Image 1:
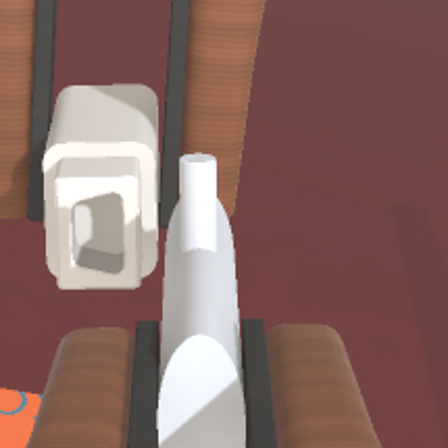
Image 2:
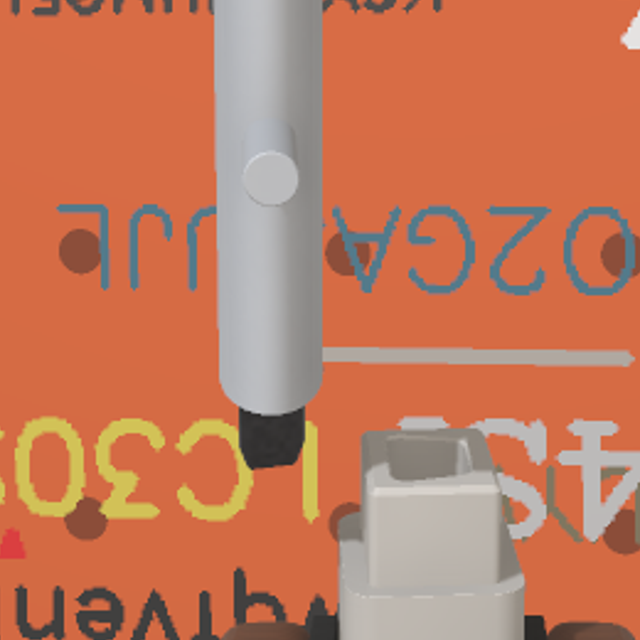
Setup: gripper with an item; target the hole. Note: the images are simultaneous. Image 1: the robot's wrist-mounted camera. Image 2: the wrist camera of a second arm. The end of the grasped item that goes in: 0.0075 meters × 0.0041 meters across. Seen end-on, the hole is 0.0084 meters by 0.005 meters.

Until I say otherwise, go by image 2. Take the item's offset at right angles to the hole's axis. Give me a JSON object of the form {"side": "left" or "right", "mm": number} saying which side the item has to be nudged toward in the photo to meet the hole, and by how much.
{"side": "right", "mm": 10.0}
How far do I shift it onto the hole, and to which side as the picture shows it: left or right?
10.0 mm to the right
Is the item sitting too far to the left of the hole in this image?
Yes
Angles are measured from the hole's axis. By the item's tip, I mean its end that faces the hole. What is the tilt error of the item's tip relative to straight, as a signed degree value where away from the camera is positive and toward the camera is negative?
+3.8°
